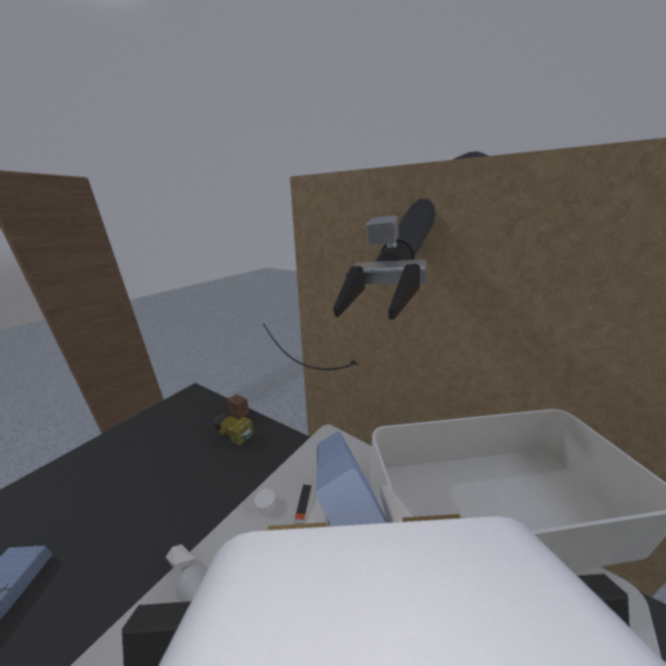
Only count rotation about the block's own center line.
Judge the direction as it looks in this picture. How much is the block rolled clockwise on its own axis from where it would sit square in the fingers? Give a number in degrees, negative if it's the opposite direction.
-27
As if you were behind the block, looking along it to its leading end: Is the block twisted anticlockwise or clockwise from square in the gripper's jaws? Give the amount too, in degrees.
anticlockwise, 27°
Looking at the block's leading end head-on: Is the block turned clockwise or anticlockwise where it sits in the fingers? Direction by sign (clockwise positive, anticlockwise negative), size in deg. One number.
27
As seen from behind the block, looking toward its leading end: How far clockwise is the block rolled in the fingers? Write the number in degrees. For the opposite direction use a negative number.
-27
